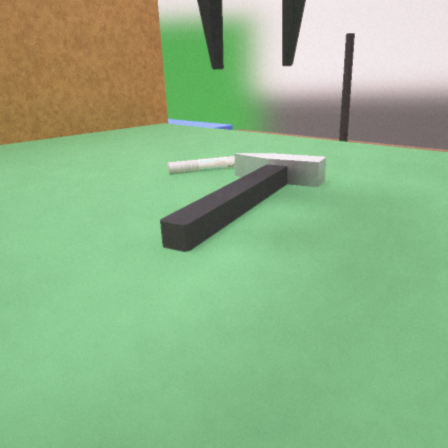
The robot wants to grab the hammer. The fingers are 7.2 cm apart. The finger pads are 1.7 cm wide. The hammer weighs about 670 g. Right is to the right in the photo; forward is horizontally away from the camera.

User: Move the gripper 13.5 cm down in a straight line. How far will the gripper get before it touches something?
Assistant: About 13.0 cm
